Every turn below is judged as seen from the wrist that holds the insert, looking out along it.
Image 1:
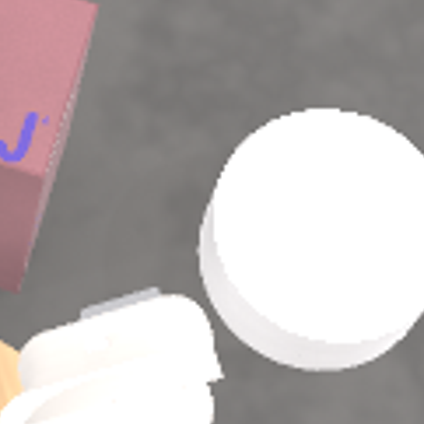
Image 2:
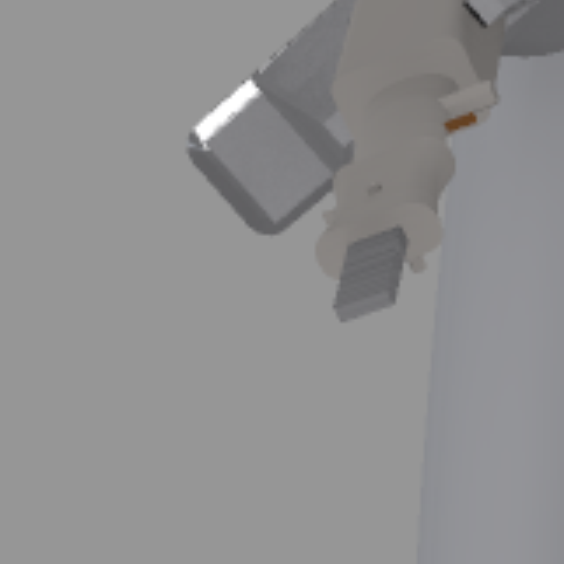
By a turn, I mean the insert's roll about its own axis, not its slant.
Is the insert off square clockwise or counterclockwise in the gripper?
counterclockwise
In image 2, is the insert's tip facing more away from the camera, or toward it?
toward
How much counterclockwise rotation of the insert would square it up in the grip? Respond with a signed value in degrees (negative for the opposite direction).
-18
